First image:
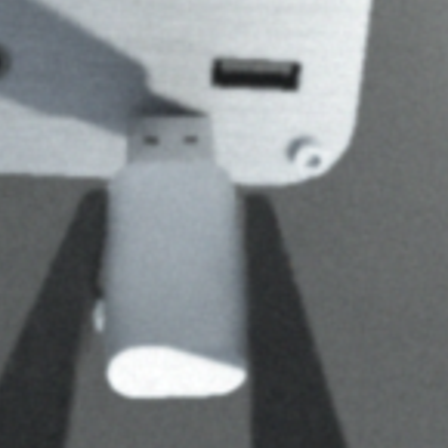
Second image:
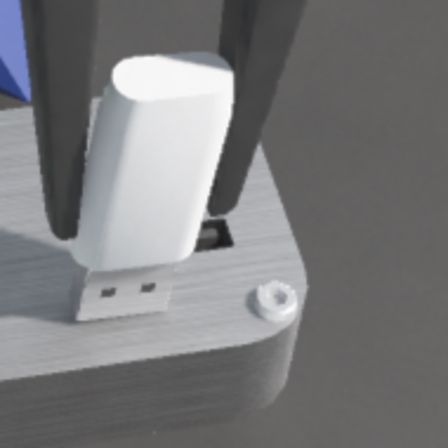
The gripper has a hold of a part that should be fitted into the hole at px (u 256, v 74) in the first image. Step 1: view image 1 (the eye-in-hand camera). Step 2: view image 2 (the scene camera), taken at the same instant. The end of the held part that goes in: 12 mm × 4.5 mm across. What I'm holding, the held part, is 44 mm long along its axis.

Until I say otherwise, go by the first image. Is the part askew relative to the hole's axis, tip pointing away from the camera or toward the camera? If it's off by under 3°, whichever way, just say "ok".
ok
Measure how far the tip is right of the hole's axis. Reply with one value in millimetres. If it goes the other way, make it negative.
-11.8
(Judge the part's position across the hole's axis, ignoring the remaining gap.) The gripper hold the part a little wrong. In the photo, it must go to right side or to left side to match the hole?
Right side
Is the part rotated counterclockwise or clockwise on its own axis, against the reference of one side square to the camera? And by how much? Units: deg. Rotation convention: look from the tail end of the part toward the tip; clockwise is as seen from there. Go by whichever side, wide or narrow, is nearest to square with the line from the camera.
Clockwise, 3°
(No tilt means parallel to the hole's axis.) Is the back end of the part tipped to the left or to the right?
right
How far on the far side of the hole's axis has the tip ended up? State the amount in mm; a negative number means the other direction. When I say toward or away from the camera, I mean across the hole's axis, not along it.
8.8
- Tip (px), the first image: (169,129)
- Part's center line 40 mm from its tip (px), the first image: (176,344)
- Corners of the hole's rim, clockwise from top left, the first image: (211,56), (303,61), (299,92), (209,88)
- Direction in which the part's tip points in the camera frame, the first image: [-0.10, -0.44, 0.89]
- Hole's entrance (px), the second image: (184,238)
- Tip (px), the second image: (117,303)
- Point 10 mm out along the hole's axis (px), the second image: (192,190)
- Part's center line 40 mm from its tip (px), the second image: (167,98)
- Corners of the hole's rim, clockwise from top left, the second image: (133,230), (225,217), (235,246), (142,260)
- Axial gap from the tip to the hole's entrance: 0.6 mm
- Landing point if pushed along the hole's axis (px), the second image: (116,305)
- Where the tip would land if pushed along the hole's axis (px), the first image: (169,127)
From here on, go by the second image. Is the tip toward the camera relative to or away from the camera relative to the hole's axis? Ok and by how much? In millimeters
Toward, 12.7 mm
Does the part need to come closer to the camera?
No.
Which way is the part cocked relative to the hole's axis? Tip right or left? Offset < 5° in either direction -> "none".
none
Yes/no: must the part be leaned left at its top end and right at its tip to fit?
yes
